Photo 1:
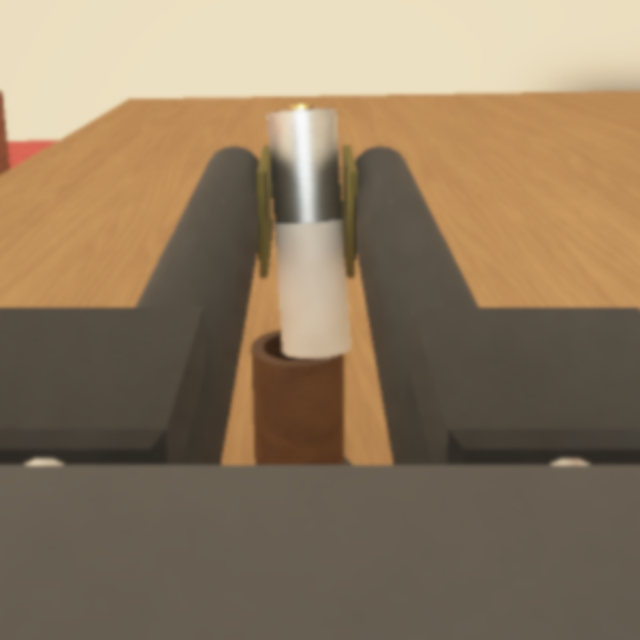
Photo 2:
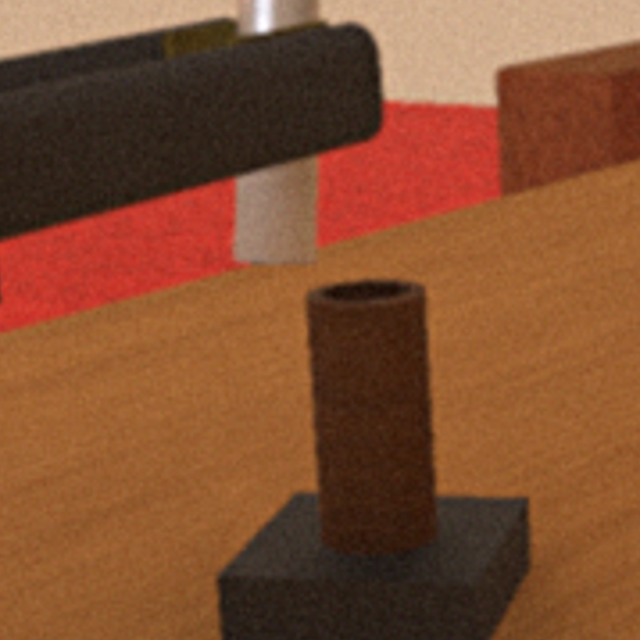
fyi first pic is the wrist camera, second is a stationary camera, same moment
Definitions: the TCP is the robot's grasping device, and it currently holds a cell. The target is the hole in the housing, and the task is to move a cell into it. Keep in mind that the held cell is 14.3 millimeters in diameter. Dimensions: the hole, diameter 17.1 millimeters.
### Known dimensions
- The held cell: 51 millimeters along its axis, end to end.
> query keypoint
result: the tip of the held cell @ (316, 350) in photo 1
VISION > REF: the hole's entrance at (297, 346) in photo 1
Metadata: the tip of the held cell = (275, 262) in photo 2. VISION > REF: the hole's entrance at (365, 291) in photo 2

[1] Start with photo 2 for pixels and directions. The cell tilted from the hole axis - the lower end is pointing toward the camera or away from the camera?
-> Toward

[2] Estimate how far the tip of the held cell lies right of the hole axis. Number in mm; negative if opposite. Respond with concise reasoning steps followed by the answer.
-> Lower end at (275, 262), hole at (365, 291)
Gap along the axis ≈ 11.3 mm
Pushed straight in, it lands at (279, 325)
Its miss has a component of 87.8 px left
Scale that way ≈ 5.48 px/mm
Offset = 87.8 / 5.48 = 16.0 mm
Final answer: -16.0

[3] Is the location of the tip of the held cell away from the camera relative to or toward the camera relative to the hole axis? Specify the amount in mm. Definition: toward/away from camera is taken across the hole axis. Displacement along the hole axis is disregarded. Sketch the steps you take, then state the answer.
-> Photo 2: lower end at (275, 262), hole at (365, 291)
Photo 1: lower end at (316, 350), hole at (297, 346)
Let g be the gap along the axis, d the offset away from photo 2's camera, and s the offset to the right in photo 2
s ≈ -16.0 mm
In photo 2 it looks 6.0 mm out along the axis: 0.98 g + 0.21 d = 6.0
In photo 1 it looks 4.0 mm across the axis (right is positive): -0.68 d + 0.73 s = 4.0
Solving: g = 11.1 mm, d = -23.1 mm
Final answer: 23.1 mm toward

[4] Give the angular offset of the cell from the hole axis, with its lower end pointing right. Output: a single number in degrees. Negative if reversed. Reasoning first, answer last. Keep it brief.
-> Lower end at (275, 262)
30 mm back along its center line: (278, 91)
If it were straight, that would be at (264, 92)
The difference has a component of 13.8 px right
At about 5.78 px/mm, that's 13.8 / 5.78 = 2.4 mm
Its top leans asin(2.4 / 30) = 5° that way, so its lower end points left
Final answer: -5
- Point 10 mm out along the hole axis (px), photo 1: (296, 307)
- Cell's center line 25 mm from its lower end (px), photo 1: (309, 231)
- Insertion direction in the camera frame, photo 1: [0.01, 0.97, 0.23]
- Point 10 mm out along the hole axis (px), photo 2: (362, 240)
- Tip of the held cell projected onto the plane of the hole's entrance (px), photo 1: (317, 399)

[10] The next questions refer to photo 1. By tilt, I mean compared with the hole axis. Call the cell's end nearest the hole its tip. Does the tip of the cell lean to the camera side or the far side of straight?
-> It leans to the camera side, by 10°.

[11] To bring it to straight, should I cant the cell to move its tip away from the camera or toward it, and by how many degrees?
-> Tip away from the camera, 10°
